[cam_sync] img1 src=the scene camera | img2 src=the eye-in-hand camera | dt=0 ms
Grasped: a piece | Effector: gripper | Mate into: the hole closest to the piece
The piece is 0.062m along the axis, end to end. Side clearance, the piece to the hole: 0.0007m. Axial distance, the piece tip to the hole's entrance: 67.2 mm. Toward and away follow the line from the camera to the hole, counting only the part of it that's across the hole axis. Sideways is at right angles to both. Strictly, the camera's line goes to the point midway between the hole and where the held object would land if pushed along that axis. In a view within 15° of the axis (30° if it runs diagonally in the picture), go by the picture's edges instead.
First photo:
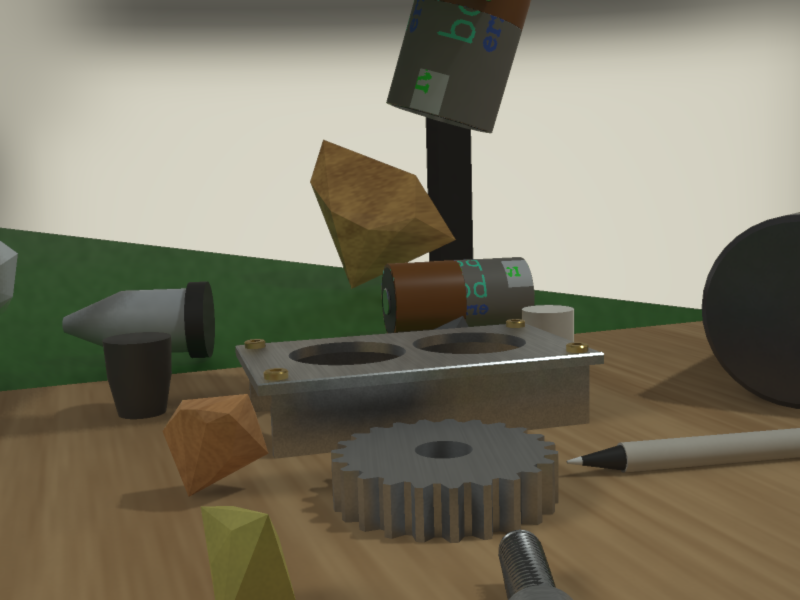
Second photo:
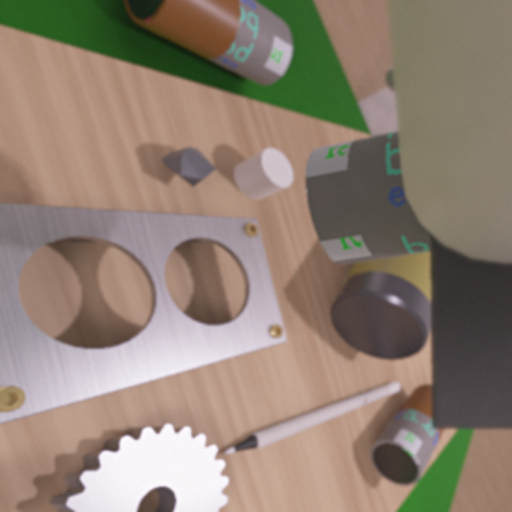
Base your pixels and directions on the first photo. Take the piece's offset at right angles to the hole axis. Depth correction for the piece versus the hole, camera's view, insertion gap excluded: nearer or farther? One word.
nearer

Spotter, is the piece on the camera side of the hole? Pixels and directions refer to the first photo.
No

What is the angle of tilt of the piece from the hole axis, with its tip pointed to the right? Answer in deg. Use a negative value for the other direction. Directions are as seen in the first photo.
-17

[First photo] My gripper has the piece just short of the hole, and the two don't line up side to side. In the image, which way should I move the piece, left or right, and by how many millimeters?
Right, 7.7 mm

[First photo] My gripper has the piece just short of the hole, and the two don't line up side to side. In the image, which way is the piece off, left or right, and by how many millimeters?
Left, 7.7 mm
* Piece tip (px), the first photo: (438, 119)
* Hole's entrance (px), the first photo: (469, 342)
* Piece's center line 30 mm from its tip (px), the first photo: (467, 18)
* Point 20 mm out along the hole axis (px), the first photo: (467, 277)
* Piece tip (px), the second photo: (332, 208)
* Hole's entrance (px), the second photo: (211, 281)
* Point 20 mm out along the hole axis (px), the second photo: (246, 269)
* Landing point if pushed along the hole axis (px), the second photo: (192, 263)
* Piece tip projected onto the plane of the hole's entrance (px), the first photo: (443, 340)

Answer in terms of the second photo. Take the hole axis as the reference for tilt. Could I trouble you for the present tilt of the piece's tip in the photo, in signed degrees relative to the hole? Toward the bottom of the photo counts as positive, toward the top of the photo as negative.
-10°

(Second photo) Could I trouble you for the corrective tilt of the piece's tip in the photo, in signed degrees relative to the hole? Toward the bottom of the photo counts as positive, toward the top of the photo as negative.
+10°
